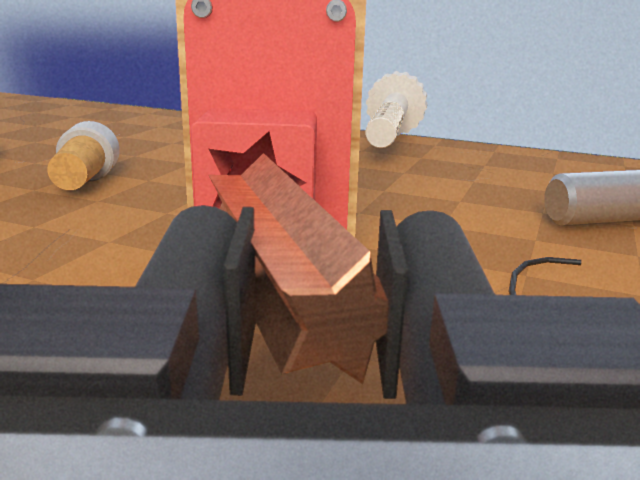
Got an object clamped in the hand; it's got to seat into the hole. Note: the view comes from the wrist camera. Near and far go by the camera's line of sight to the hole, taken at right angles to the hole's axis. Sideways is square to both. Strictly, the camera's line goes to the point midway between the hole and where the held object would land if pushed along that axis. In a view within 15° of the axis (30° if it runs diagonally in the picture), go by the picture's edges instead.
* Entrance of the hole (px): (253,181)
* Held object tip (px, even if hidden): (248,199)
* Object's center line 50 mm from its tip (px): (312,283)
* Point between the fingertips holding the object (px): (316,266)
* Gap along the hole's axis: 21 mm
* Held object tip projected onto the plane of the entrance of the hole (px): (259,175)

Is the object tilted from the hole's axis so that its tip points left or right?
Left

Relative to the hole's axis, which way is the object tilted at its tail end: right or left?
Right

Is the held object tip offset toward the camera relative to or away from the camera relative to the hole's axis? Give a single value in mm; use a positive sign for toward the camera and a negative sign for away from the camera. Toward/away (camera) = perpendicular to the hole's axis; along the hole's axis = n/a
2

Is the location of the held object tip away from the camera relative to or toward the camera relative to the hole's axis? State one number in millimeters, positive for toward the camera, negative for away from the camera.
2

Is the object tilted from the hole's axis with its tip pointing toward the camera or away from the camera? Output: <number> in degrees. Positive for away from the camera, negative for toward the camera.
9

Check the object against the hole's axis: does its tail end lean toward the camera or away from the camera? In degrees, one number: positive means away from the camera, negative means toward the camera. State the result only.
-9

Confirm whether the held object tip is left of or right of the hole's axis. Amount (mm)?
Right, 1 mm

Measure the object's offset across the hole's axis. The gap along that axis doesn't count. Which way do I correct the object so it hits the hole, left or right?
left

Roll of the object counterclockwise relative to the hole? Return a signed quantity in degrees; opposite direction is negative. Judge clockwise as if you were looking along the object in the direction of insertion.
0
